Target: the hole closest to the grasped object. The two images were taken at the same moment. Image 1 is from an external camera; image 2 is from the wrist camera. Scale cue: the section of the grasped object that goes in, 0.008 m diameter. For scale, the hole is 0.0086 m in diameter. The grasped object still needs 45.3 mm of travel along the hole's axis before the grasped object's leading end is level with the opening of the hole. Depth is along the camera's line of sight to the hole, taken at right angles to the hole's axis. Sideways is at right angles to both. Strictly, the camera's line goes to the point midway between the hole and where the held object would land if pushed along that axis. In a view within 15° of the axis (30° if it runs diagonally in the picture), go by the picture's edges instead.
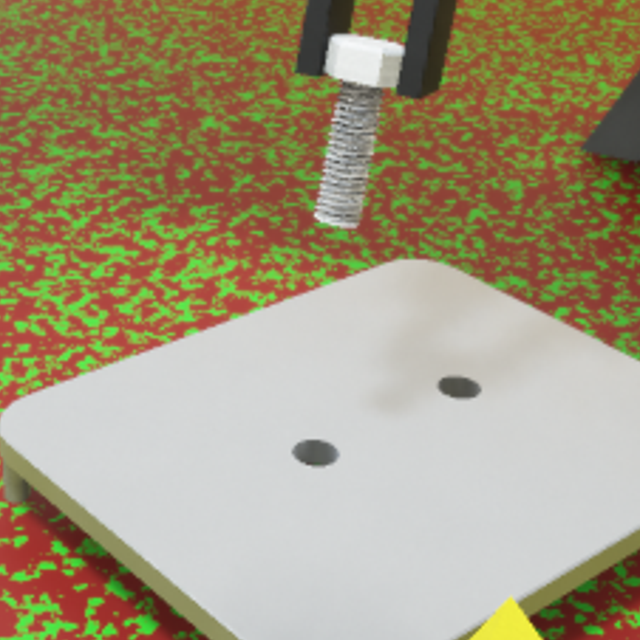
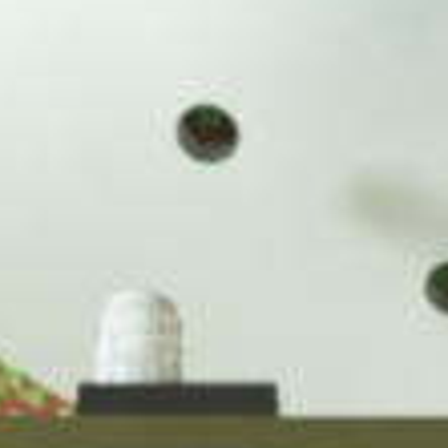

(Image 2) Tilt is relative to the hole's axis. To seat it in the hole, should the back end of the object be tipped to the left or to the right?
left

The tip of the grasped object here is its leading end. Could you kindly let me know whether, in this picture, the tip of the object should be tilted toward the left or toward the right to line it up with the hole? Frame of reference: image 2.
The tip should be tilted toward the right.

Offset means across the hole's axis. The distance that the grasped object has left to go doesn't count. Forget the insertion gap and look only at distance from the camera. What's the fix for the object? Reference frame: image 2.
Move it away from the camera.

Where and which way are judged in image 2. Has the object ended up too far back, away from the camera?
No

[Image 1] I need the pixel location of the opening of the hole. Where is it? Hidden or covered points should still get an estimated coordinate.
(315, 452)

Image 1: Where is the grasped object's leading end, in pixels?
(337, 220)

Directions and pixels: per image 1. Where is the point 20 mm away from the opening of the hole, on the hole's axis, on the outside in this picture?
(323, 356)

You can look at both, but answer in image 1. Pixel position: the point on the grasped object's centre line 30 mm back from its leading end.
(369, 48)

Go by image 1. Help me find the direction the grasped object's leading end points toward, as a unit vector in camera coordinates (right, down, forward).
[-0.16, 0.96, 0.22]

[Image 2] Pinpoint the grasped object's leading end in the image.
(142, 319)

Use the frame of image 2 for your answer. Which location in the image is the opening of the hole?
(207, 134)

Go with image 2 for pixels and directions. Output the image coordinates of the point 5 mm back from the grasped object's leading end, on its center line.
(141, 349)

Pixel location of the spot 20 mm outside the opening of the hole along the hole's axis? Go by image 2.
(172, 204)

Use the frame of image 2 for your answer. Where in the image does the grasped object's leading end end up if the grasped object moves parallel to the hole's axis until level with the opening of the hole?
(227, 135)

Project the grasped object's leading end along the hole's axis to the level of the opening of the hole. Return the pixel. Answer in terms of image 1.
(319, 445)
